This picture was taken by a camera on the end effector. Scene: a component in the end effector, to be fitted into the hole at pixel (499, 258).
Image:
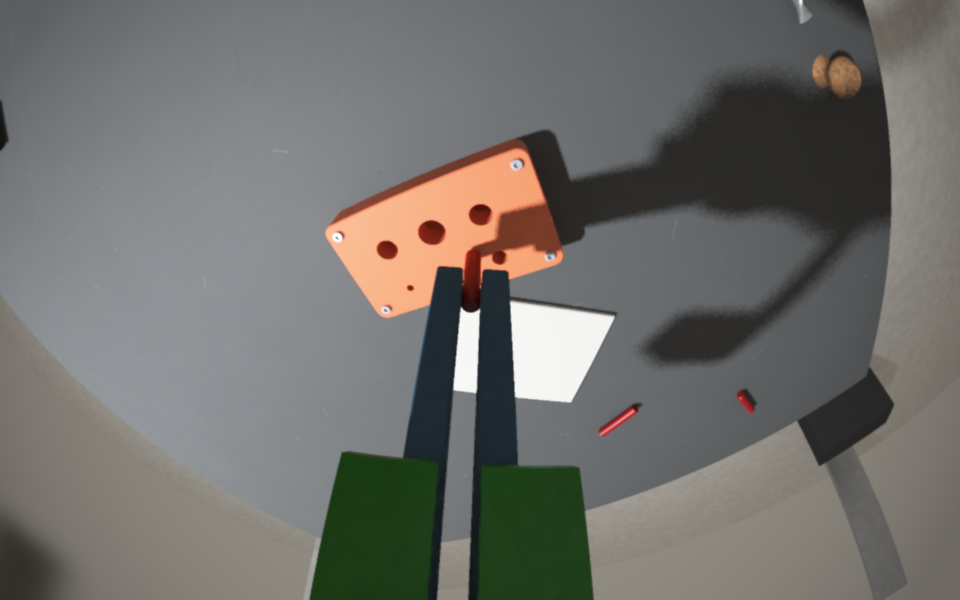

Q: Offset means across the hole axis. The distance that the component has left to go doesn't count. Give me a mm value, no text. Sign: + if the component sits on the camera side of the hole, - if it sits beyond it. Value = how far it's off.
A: 2
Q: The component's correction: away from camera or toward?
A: Away from the camera.
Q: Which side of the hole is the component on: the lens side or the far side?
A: the lens side
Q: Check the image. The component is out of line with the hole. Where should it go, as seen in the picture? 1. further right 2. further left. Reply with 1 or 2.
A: 1
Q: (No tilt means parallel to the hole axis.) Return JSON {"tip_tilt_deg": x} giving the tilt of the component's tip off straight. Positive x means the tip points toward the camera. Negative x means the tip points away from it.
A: {"tip_tilt_deg": -2}
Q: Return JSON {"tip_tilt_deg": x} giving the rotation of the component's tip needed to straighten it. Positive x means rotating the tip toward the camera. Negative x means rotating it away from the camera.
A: {"tip_tilt_deg": 2}
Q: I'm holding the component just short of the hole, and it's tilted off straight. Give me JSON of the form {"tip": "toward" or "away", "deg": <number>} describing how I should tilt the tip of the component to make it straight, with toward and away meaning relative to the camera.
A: {"tip": "toward", "deg": 2}
